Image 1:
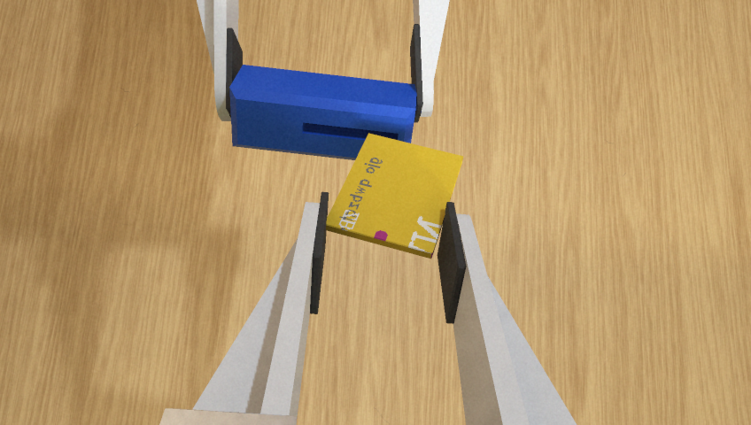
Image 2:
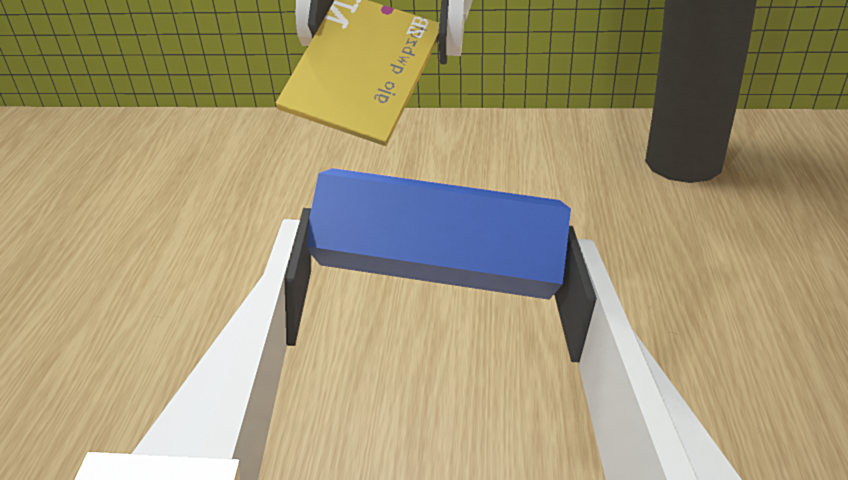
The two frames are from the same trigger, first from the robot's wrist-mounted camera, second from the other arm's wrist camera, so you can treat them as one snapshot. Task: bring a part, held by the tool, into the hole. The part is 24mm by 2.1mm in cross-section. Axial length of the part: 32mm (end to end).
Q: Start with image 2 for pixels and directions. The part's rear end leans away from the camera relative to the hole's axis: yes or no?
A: yes
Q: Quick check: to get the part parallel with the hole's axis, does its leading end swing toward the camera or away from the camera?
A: away
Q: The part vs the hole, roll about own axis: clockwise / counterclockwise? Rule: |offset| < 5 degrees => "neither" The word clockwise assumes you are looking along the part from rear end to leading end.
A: neither
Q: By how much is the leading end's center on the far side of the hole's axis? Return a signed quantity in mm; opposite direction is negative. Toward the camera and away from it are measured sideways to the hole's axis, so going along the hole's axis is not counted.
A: -0.7
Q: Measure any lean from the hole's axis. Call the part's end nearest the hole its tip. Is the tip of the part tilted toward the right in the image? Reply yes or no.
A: no
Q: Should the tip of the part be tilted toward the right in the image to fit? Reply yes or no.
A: yes
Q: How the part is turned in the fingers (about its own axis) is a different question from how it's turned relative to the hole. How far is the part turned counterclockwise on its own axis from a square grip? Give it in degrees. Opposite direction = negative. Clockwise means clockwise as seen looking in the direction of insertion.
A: +2
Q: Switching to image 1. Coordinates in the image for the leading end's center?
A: x=415, y=147
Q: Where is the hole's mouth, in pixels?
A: x=350, y=133
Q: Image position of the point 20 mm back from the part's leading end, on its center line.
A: x=392, y=203
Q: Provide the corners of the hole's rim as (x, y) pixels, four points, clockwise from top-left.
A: x=302, y=122, x=398, y=133, x=397, y=143, x=302, y=133
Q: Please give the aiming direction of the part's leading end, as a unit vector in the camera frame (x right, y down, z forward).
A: [0.29, -0.69, 0.66]
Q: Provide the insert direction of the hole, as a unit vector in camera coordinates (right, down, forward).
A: [0.07, -0.59, 0.81]
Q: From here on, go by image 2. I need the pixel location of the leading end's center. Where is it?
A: x=330, y=125
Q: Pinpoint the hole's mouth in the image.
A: x=406, y=188
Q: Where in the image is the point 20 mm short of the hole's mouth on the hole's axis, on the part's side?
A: x=422, y=96
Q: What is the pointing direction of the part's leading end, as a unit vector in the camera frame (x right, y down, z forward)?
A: [-0.36, 0.84, -0.40]
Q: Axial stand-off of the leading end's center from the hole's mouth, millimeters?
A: 9.7 mm
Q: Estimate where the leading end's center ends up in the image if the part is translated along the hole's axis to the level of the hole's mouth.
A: x=321, y=170
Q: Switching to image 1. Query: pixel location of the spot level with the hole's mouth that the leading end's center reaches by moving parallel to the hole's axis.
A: x=416, y=128
